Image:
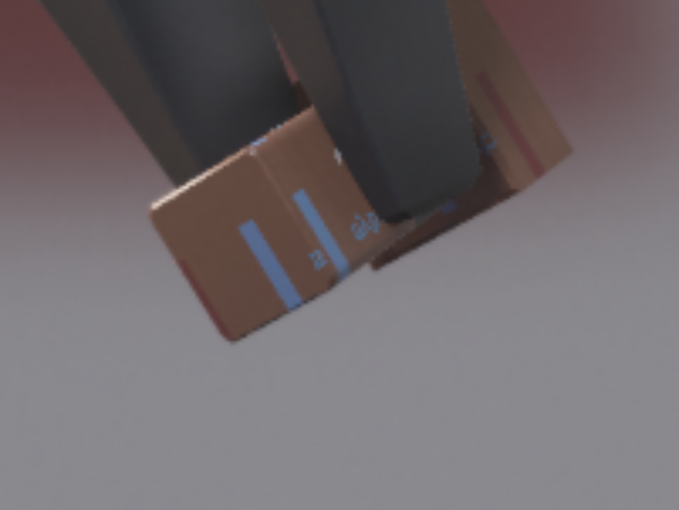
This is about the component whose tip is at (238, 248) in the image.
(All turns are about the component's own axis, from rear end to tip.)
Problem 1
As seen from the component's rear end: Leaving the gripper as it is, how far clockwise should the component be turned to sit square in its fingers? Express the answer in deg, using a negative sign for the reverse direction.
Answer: -6

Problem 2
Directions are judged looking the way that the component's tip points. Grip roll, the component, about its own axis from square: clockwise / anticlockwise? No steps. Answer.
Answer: clockwise
